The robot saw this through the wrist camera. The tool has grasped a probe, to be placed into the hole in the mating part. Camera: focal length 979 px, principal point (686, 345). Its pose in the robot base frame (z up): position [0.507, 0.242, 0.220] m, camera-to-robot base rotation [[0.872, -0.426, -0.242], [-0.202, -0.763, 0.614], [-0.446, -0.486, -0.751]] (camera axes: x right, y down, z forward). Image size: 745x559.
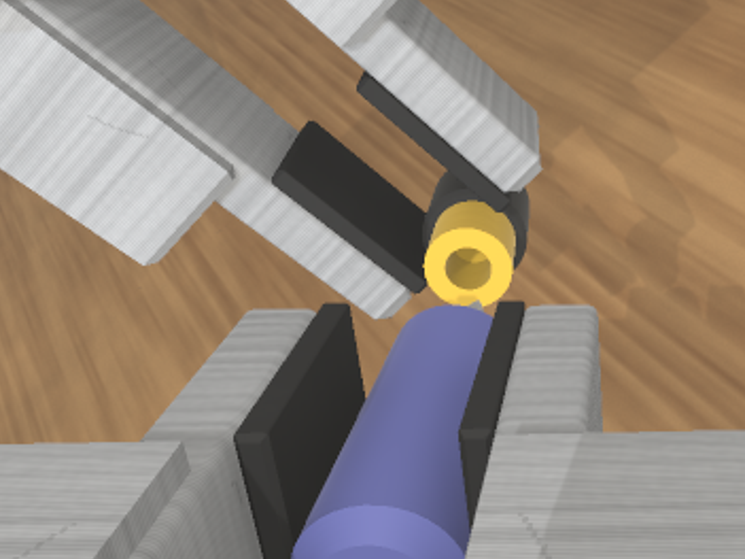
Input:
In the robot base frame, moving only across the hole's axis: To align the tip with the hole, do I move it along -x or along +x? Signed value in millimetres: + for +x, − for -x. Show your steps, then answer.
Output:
Move right ≈ -1.9 mm, along [0.70, -0.20, -0.68]
Move to the far side ≈ -0.4 mm, along [-0.70, -0.35, -0.62]
x: -1.9 × 0.7 + -0.4 × -0.7 = -1.0 mm
Final answer: -1.0
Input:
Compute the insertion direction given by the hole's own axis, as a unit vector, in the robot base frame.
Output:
[-0.11, 0.92, -0.38]
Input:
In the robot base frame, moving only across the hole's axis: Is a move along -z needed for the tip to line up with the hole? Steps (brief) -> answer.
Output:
Move right ≈ -1.9 mm, along [0.70, -0.20, -0.68]
Move to the far side ≈ -0.4 mm, along [-0.70, -0.35, -0.62]
z: -1.9 × -0.68 + -0.4 × -0.62 = 1.5 mm
Final answer: no
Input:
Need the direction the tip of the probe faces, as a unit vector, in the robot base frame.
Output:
[-0.05, 0.90, -0.42]
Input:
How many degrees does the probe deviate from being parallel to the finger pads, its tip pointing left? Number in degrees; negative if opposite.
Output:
0
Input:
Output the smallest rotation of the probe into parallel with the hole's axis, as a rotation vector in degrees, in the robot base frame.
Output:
[2, 2, 3]
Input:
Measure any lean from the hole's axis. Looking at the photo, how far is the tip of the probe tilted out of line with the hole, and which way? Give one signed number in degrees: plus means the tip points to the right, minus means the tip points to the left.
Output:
4°
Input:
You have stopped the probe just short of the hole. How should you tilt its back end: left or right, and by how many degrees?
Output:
Right, 4°
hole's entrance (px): (468, 268)
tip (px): (477, 302)
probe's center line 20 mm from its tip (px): (448, 387)
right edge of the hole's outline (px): (491, 273)
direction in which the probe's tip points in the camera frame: [-0.04, -0.46, 0.89]
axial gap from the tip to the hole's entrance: 8.1 mm
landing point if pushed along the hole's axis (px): (482, 275)
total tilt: 4 degrees
